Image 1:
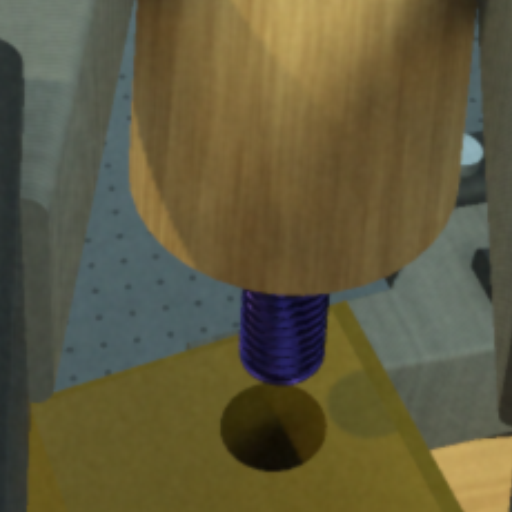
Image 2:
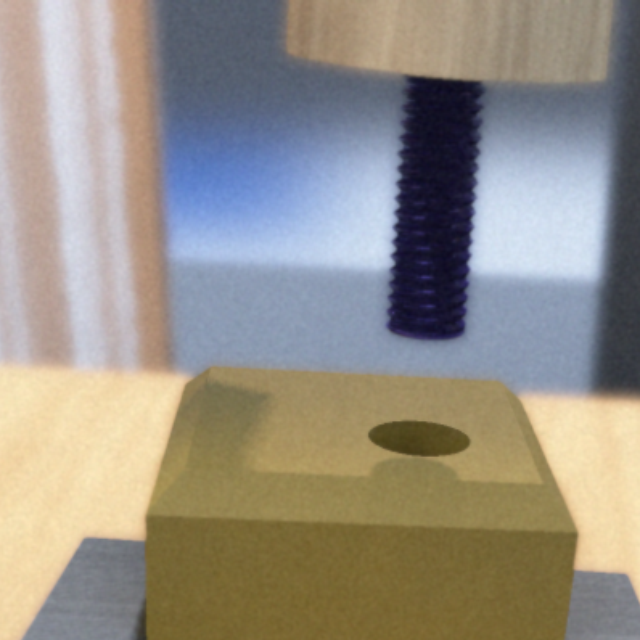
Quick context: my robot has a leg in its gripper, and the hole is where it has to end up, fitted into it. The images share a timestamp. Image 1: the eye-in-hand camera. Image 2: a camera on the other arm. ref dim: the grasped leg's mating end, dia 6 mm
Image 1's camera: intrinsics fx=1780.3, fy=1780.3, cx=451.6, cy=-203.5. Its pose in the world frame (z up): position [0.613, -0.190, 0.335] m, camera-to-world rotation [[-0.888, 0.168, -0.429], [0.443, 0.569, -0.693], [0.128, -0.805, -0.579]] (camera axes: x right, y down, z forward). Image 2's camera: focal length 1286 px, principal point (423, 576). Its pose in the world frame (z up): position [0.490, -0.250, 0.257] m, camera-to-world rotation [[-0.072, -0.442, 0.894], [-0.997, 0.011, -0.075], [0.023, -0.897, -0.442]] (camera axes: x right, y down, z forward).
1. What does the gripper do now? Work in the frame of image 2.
It's lined up and straight, so slide it straight in.
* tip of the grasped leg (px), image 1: (281, 352)
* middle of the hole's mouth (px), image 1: (273, 426)
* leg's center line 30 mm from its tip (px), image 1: (307, 13)
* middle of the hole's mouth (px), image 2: (419, 438)
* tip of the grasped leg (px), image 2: (425, 331)
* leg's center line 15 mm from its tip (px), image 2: (442, 104)
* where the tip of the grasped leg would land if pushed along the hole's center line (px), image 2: (416, 438)
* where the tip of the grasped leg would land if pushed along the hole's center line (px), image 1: (275, 427)

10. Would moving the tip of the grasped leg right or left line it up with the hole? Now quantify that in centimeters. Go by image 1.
left, 0.01 cm
